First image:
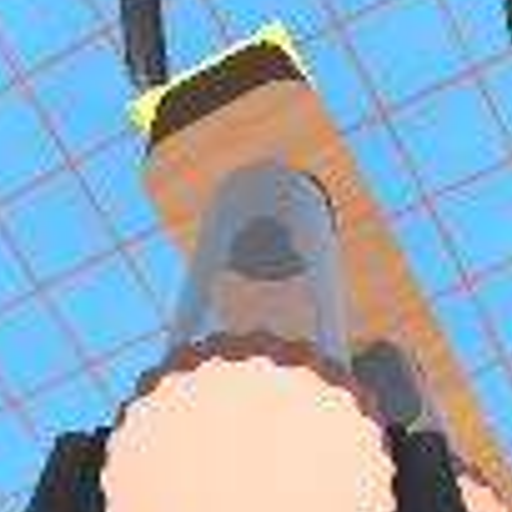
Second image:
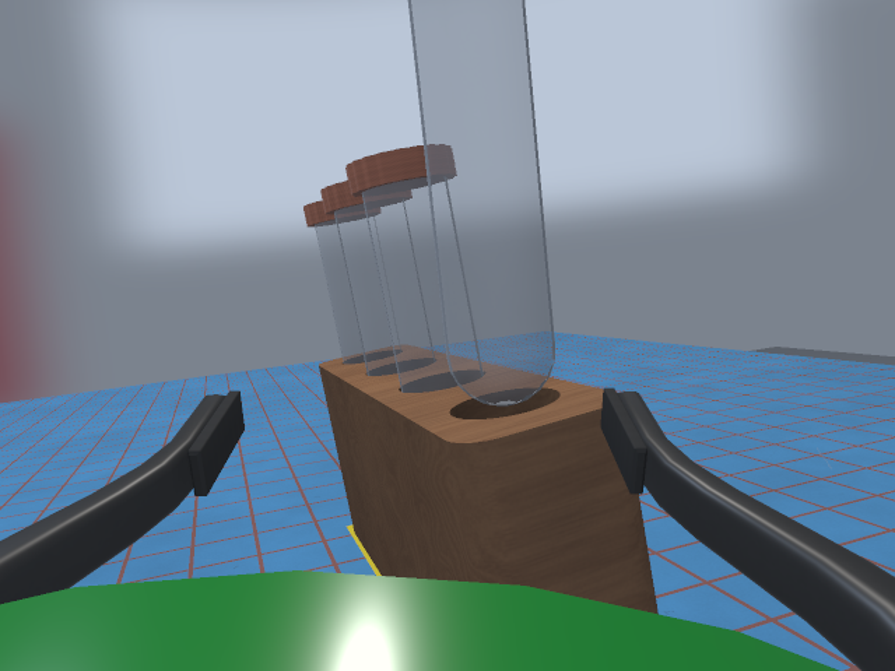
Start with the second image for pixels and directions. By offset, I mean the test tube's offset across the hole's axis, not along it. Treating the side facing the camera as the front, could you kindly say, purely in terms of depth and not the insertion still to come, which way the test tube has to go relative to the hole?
Toward the back
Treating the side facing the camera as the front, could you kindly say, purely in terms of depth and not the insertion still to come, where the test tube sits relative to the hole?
In front of it
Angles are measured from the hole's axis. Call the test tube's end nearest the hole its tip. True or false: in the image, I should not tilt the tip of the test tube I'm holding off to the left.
True
